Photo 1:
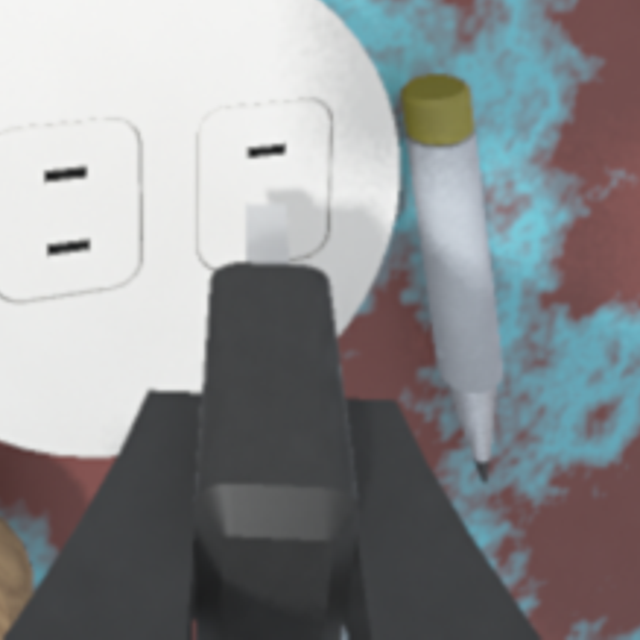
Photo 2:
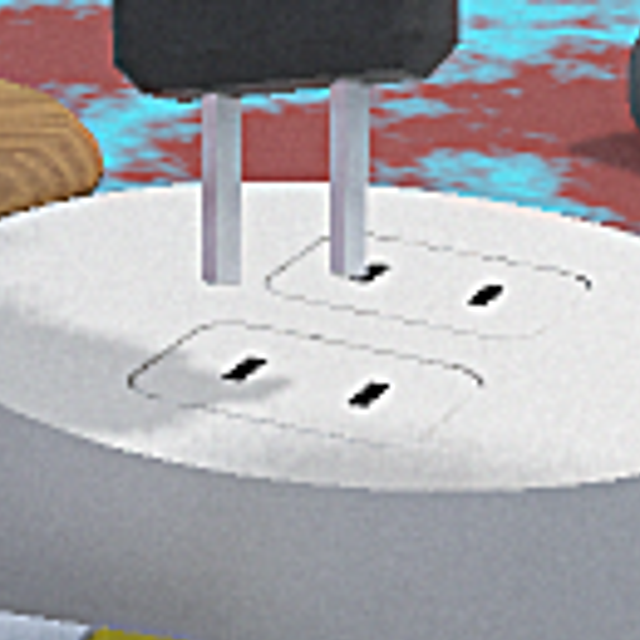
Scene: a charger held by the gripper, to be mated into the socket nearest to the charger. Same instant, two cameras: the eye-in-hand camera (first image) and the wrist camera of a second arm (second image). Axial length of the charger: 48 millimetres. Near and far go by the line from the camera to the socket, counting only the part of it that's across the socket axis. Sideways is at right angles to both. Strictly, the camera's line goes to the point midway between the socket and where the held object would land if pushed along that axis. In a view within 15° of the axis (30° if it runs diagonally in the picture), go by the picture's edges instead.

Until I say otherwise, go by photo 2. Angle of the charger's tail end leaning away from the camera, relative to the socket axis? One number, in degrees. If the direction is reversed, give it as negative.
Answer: 20

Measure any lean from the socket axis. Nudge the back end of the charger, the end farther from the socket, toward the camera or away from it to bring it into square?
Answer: Toward the camera

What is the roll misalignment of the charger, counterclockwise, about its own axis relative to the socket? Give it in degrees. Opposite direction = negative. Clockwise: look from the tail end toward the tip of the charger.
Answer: 1

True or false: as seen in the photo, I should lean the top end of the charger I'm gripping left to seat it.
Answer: False

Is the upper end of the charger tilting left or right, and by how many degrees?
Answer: Left, 6 degrees

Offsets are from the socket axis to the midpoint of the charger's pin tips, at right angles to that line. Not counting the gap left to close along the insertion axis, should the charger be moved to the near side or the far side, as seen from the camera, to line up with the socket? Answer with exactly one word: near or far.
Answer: near

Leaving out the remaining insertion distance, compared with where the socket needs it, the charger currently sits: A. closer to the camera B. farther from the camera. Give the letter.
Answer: B
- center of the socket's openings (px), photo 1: (266, 185)
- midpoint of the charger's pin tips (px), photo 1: (264, 236)
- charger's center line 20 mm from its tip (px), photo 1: (267, 351)
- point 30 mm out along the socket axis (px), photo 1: (336, 300)
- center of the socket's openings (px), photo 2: (306, 381)
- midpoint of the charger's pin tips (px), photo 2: (284, 281)
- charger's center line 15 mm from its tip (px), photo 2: (284, 106)
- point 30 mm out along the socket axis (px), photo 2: (345, 39)
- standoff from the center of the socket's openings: 7.8 mm
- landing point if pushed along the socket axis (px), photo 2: (275, 364)
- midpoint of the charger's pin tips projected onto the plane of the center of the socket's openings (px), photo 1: (250, 210)

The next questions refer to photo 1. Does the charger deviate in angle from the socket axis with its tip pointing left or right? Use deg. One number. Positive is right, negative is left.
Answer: 20

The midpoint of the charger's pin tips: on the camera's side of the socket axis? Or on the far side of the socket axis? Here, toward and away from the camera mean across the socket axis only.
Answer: far side

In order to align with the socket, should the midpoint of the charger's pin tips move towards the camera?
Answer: yes
